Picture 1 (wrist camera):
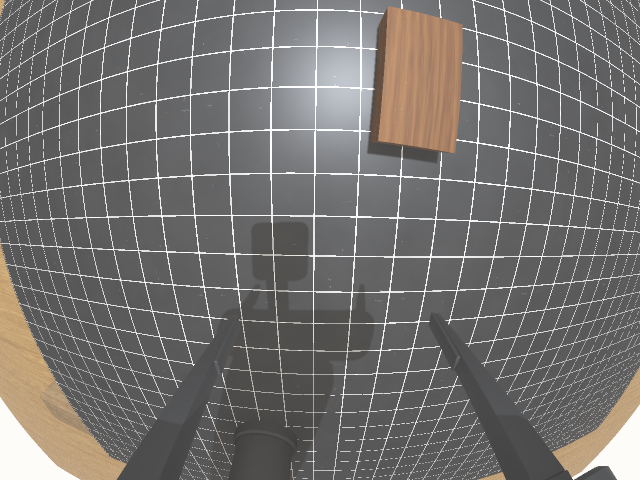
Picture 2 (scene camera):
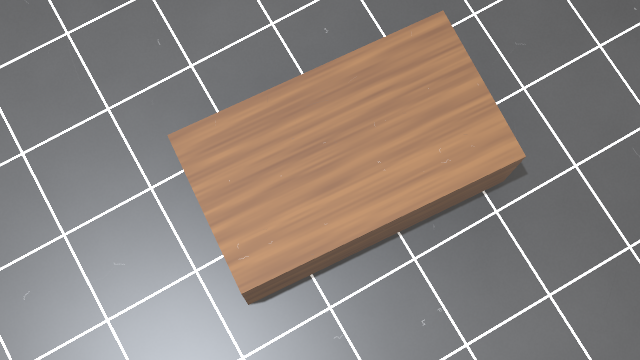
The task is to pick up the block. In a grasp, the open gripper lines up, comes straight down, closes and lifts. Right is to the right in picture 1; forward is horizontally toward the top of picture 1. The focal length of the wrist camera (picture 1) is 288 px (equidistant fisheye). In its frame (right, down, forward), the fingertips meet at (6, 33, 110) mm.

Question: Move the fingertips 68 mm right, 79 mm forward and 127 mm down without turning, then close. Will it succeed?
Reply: Yes

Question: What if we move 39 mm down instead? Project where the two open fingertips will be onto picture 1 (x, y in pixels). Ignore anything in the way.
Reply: (258, 279) and (405, 278)

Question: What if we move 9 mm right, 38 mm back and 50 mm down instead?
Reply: (282, 326) and (407, 324)

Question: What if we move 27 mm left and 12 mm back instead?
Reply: (187, 338) and (364, 344)

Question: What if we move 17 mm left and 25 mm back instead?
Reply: (213, 362) and (383, 365)
